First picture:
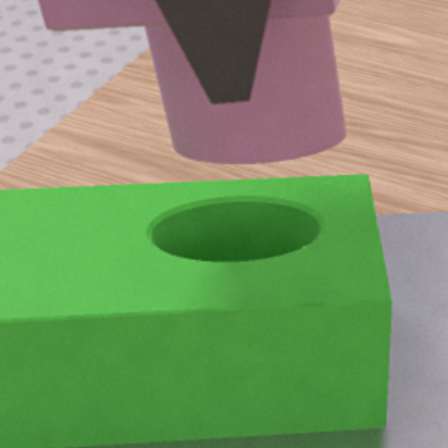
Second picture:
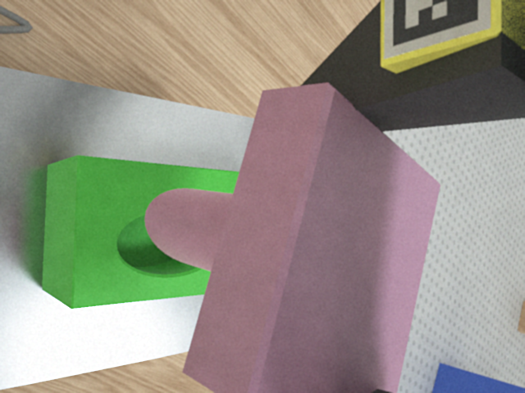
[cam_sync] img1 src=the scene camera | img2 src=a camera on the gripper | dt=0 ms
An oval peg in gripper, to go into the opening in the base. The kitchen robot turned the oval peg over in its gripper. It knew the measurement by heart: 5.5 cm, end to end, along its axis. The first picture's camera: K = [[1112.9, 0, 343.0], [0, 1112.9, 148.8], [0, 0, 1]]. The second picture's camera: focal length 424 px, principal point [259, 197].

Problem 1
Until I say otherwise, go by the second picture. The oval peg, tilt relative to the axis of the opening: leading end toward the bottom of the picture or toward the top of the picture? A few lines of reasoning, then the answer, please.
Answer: Leading end at [200, 228]
50 mm back along its center line: [350, 262]
If it were straight, that would be at [331, 238]
The difference has a component of 21.5 px toward the bottom of the picture
At about 4.96 px/mm, that's 21.5 / 4.96 = 4.3 mm
Its back end leans asin(4.3 / 50) = 5° that way, so its leading end points toward the top of the picture
=> Up

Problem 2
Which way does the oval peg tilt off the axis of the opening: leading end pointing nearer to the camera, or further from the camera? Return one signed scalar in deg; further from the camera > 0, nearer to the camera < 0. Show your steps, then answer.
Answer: Leading end at [200, 228]
50 mm back along its center line: [350, 262]
If it were straight, that would be at [331, 238]
The difference has a component of 23.7 px further from the camera
At about 3.26 px/mm, that's 23.7 / 3.26 = 7.3 mm
Its back end leans asin(7.3 / 50) = 8° that way, so its leading end points nearer to the camera
=> -8

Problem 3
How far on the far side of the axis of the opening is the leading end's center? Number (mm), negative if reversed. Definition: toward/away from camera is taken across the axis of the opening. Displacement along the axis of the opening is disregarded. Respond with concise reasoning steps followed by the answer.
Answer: The second picture: leading end at [200, 228], opening at [173, 242]
The first picture: leading end at [258, 138], opening at [236, 227]
Let g be the gap along the axis, d the offset away from the second picture's camera, and s the offset downward in the second picture
s ≈ -5.3 mm
In the second picture it looks 7.1 mm out along the axis: 0.46 g + 0.89 d + 0.03 s = 7.1
In the first picture it looks 18.5 mm out along the axis: 0.79 g + 0.08 d + 0.61 s = 18.5
Solving: g = 28.2 mm, d = -6.4 mm
=> -6.4

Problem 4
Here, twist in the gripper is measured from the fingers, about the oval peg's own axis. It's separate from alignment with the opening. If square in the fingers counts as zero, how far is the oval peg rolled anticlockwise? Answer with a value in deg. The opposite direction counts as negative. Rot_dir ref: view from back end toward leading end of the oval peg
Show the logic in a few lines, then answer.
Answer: Across its leading end, its midline runs from [190, 264] to [210, 193]
Square in the fingers, that would run from [197, 264] to [204, 192]
So it's rolled about 14° clockwise
=> -14

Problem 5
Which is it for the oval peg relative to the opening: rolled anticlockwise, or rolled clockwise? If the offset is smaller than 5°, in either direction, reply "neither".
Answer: Clockwise

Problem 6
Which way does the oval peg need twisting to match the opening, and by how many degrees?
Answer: Counterclockwise, 14°

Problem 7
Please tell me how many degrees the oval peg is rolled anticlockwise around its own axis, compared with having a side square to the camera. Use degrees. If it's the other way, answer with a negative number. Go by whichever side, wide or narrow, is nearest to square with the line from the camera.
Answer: -4
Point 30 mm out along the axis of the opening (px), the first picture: [230, 117]
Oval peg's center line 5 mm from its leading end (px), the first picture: [254, 117]
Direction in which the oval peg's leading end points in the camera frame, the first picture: [0.13, 0.87, 0.48]
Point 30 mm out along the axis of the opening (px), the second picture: [220, 249]
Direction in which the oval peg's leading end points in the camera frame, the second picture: [-0.72, -0.09, 0.69]
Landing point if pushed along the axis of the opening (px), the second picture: [157, 225]
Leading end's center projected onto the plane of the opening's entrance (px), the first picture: [262, 242]

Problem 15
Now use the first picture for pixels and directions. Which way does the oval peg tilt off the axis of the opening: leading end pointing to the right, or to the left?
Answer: Right
